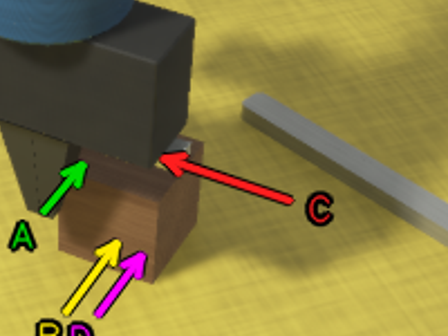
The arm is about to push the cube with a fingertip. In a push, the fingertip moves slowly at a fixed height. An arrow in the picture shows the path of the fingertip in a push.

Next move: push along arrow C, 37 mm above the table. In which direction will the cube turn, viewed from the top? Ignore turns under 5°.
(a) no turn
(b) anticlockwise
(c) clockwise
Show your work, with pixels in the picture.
The push goes from (289, 200) to (164, 158).
In the picture, it goes mostly left.
The center of mass is at (130, 196). Projected to the push's height, it's at (131, 175).
The push's line passes above the center of mass.
Pushing left, above the center of mass, turns it counterclockwise.
Answer: b
